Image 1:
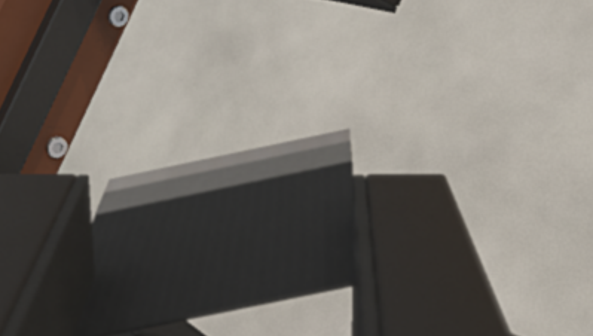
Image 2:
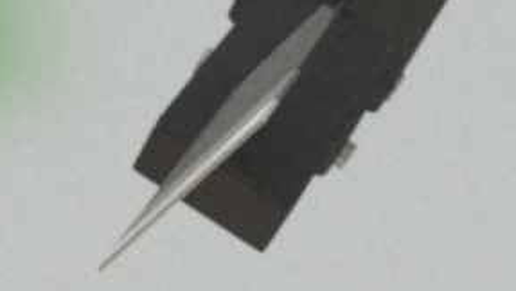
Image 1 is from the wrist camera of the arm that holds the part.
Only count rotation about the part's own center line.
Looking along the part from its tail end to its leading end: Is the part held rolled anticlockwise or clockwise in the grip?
Anticlockwise
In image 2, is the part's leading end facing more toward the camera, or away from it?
Toward
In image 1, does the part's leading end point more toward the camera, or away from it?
Away
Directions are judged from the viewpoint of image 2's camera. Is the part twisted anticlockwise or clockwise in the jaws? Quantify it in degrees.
Clockwise, 12.7°
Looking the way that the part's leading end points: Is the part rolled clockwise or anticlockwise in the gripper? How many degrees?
Anticlockwise, 12.7°
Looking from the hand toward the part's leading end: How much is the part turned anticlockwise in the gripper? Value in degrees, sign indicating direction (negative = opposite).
12.7
